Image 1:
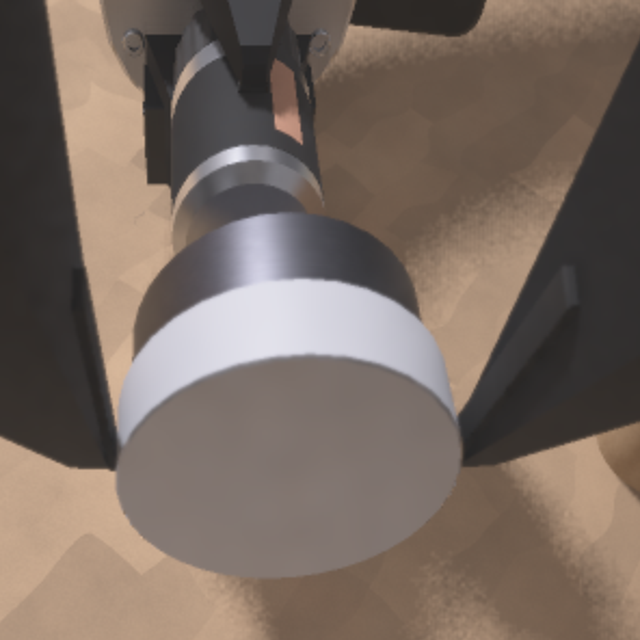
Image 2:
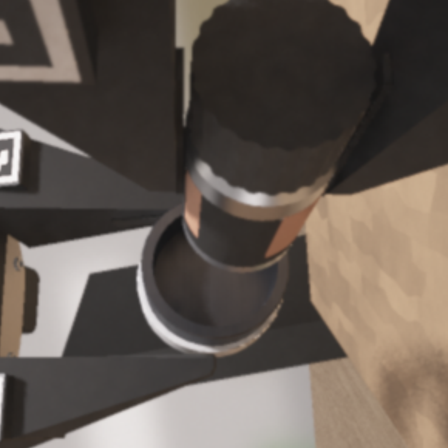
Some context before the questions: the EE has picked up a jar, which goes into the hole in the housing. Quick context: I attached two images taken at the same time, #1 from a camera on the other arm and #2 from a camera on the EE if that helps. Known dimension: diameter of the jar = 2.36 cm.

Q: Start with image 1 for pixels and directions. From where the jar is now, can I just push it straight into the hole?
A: Yes. It's lined up and straight, so slide it straight in.
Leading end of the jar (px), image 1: [249, 247]
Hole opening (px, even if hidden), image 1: [273, 346]
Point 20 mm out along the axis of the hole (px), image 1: [265, 247]
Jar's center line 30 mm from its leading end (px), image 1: [241, 128]
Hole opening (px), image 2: [215, 264]
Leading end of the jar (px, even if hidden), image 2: [239, 220]
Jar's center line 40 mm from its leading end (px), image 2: [272, 104]
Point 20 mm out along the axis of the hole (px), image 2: [222, 236]
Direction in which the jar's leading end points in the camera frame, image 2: [-0.04, 0.20, 0.98]
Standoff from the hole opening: 24.3 mm
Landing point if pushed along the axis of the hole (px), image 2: [227, 257]
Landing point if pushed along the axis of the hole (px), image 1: [257, 364]
